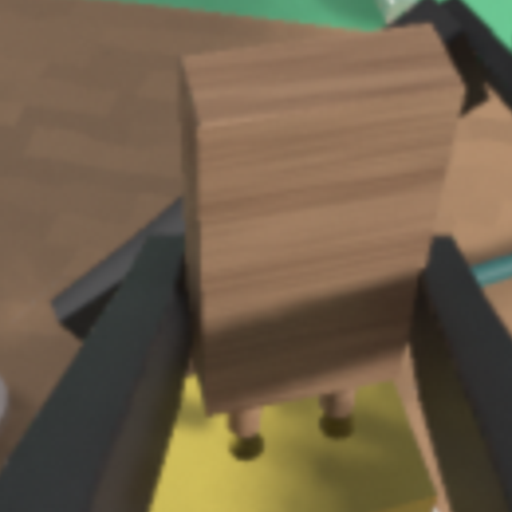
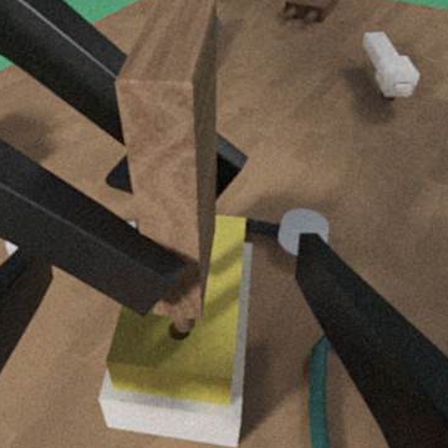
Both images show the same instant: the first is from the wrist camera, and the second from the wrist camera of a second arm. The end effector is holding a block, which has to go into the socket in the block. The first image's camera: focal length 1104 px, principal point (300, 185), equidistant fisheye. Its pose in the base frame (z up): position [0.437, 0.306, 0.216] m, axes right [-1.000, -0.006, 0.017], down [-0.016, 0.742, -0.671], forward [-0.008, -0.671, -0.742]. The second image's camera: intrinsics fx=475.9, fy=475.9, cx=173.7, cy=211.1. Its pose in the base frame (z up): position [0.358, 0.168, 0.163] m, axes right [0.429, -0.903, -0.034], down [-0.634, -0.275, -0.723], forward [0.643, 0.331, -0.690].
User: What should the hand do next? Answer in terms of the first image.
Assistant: Swing the block's top 2° left, pivoting on its tip. Shift the block 2 mm toward the camera. Then guide it straight in.
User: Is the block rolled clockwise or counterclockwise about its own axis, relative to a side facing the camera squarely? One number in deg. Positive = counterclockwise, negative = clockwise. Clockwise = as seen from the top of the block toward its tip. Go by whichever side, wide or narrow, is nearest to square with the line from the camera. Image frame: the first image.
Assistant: 19
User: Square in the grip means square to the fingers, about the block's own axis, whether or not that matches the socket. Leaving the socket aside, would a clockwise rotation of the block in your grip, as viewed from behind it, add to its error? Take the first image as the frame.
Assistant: No
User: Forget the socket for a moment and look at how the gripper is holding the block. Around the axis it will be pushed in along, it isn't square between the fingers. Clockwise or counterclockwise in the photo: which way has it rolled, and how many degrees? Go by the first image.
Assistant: counterclockwise, 15 degrees
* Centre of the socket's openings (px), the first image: (292, 434)
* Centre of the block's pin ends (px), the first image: (289, 414)
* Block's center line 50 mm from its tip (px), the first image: (305, 243)
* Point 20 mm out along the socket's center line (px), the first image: (293, 376)
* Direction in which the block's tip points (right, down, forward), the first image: [-0.05, 0.66, 0.75]
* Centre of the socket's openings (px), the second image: (183, 306)
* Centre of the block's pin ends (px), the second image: (189, 299)
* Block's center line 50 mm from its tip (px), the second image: (181, 175)
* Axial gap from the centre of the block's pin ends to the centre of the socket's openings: 4 mm
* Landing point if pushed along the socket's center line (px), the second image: (189, 307)
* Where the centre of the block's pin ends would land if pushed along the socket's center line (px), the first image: (289, 425)
